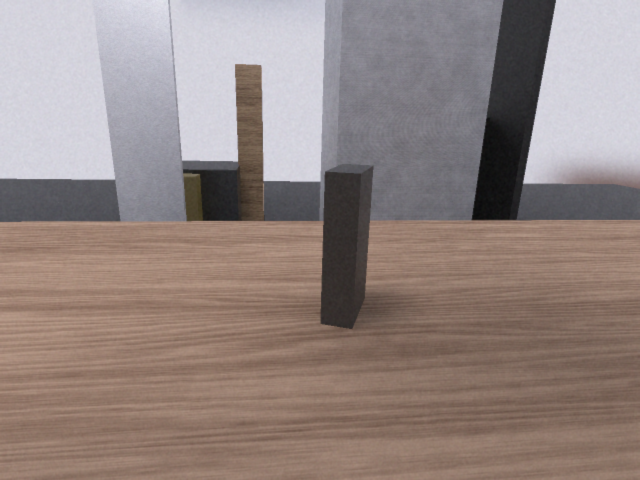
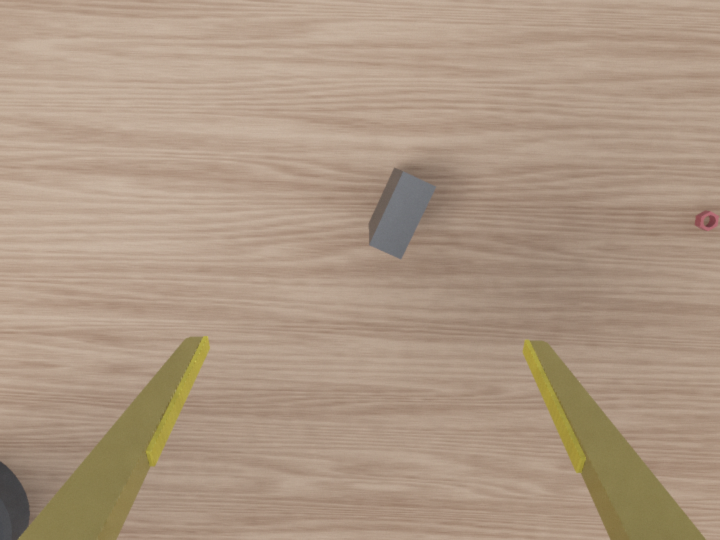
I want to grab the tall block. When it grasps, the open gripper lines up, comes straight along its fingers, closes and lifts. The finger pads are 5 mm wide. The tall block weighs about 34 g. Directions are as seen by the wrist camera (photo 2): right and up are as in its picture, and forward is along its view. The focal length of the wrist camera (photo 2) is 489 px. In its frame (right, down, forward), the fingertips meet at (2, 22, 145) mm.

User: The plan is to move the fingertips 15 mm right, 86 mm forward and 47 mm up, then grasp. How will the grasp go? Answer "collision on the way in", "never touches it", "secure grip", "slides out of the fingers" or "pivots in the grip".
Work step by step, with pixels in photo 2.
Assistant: Open fingertips: (296, 216) and (493, 218)
Their height above the table: 48 mm
Way in: clear.
The fingers overlap it by 25 mm from their tips.
Width at the pads: 20 mm
Once gripped, the pads press on it head-on.
Weight: about 34 g
Center of mass: (397, 207)
The pads can hold that.
Answer: secure grip
